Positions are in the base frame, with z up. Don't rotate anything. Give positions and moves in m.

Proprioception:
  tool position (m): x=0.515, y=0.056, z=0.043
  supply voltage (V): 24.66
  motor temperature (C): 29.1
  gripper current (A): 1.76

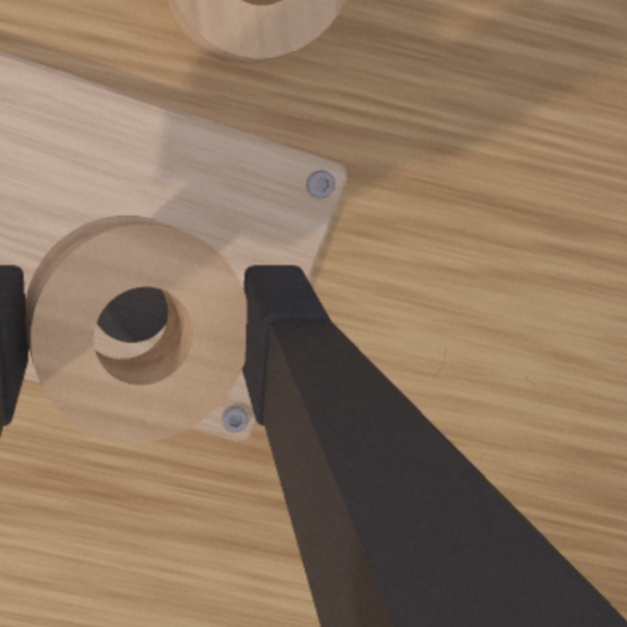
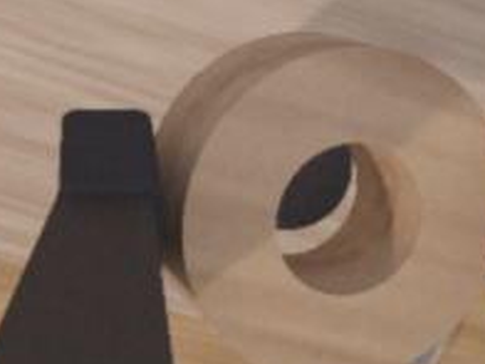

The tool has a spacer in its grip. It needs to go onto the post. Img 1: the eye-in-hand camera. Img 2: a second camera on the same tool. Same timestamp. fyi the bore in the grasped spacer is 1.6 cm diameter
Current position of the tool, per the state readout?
x=0.515, y=0.056, z=0.043

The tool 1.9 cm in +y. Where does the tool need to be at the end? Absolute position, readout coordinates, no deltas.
x=0.515, y=0.075, z=0.043
